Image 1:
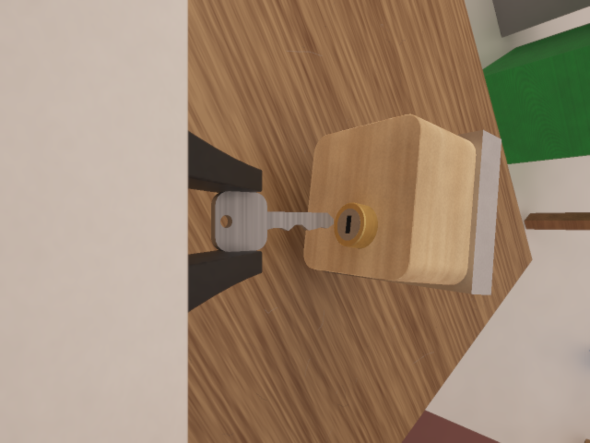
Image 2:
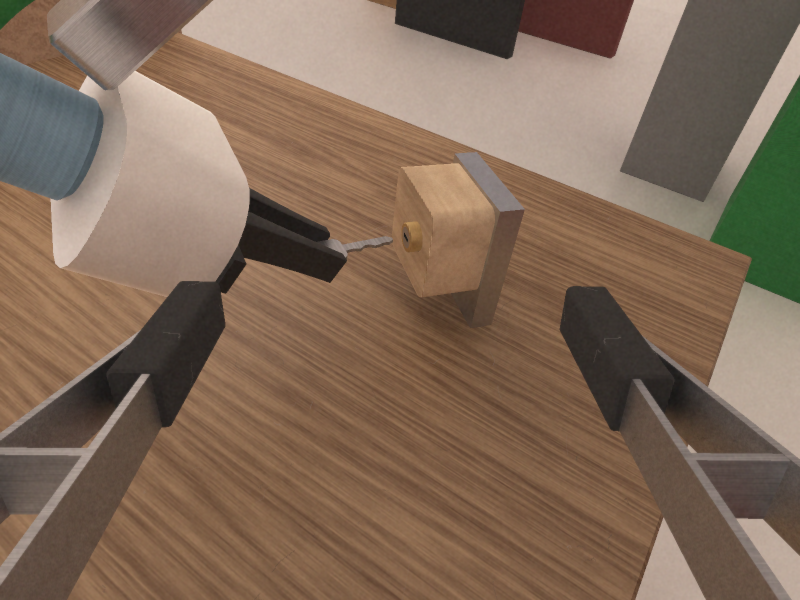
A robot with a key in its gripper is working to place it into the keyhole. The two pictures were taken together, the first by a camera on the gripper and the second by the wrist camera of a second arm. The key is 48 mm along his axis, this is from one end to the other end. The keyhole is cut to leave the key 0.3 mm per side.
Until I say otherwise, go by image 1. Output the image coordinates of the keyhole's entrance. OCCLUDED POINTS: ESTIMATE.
[348, 224]
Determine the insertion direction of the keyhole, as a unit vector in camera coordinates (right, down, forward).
[0.79, 0.13, 0.59]
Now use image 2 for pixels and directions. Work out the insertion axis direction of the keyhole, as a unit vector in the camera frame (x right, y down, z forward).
[0.95, -0.14, 0.29]
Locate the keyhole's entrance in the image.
[405, 237]
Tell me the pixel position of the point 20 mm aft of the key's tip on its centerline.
[359, 246]
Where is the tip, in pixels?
[392, 239]
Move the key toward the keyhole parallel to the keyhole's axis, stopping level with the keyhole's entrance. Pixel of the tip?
[405, 238]
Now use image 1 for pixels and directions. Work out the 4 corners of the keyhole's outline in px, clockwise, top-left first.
[347, 215], [351, 215], [350, 233], [345, 233]
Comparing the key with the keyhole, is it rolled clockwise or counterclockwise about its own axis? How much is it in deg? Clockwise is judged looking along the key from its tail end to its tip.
0°
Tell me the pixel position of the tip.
[331, 221]
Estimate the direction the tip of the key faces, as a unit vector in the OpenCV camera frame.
[0.80, 0.00, 0.60]
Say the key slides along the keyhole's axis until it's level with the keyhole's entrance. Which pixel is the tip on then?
[347, 224]
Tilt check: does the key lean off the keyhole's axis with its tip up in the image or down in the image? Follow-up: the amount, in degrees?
8° up
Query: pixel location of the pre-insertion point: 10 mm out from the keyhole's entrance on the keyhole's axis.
[329, 220]
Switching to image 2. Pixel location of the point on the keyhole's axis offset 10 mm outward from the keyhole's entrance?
[389, 239]
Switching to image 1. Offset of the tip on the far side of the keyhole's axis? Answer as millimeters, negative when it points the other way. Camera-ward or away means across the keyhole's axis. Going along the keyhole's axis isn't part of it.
0.6
